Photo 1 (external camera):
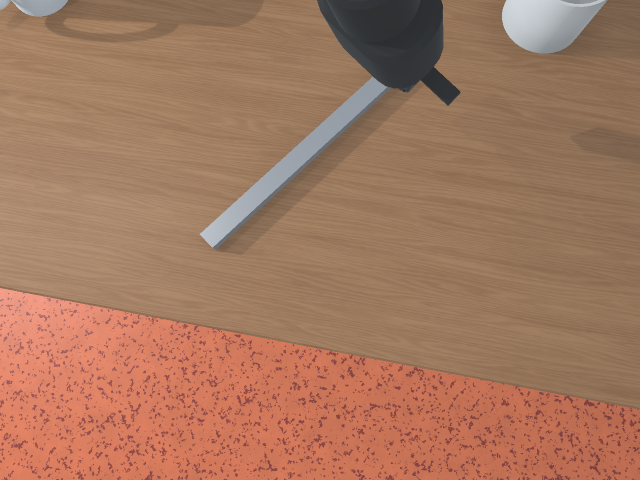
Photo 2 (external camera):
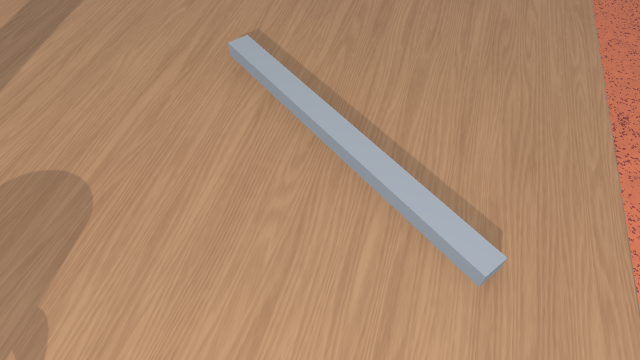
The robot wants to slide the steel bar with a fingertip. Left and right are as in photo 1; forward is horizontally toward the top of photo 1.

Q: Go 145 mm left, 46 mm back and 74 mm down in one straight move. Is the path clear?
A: Yes.
